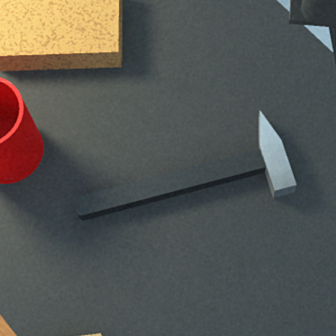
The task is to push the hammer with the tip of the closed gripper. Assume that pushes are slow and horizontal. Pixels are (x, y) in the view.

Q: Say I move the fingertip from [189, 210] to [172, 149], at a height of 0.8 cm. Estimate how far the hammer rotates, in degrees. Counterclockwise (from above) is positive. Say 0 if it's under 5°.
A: -32
